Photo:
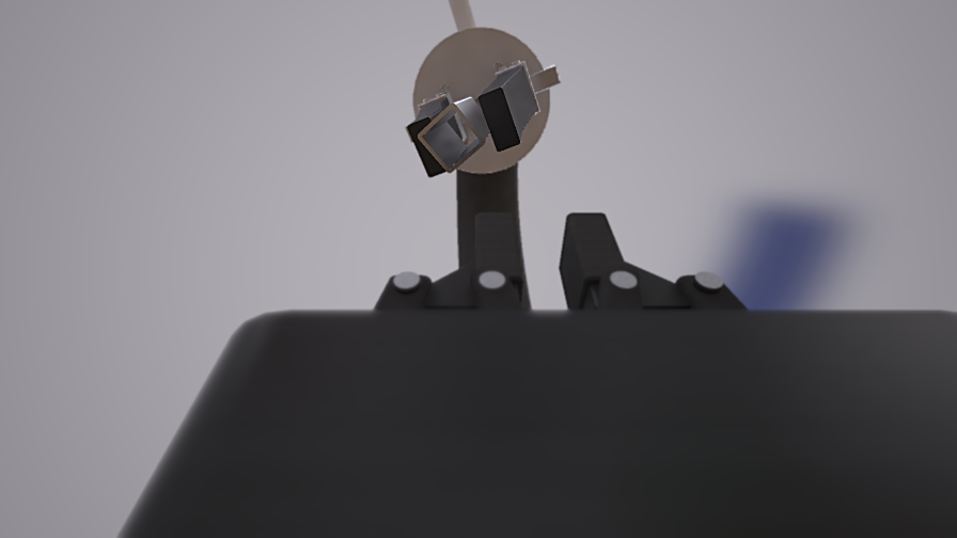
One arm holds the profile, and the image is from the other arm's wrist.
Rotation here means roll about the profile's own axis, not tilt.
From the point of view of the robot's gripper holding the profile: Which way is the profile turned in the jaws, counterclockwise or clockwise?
clockwise
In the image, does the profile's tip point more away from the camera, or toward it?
toward
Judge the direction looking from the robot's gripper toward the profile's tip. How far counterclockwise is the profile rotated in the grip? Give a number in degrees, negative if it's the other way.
-20
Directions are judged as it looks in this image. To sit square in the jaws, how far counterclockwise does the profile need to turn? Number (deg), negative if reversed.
-20
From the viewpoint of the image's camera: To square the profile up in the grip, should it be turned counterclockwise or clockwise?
clockwise
